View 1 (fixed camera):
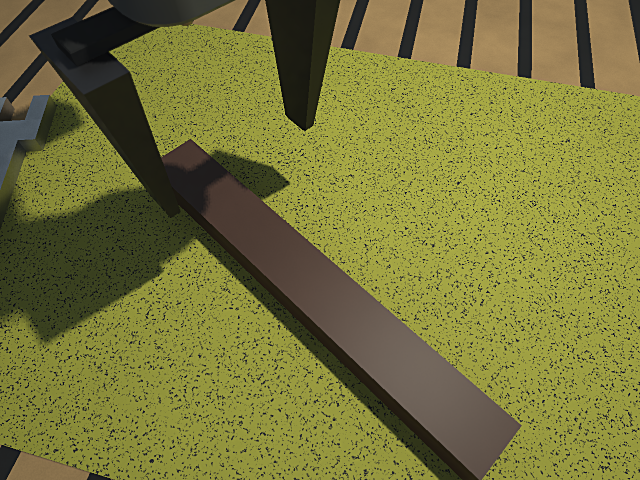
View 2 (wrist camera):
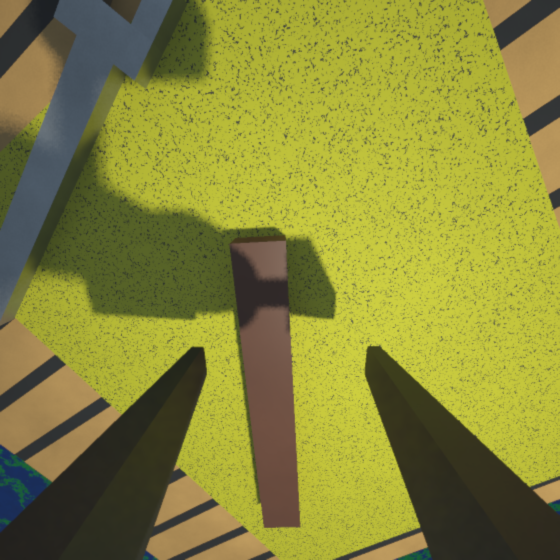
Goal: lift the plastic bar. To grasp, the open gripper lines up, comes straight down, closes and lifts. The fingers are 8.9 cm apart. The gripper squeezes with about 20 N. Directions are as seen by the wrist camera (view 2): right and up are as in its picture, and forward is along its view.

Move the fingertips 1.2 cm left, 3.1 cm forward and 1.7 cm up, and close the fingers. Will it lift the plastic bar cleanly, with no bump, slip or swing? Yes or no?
Yes

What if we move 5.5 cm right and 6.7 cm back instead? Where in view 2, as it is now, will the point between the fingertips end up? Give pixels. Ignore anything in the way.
(475, 428)
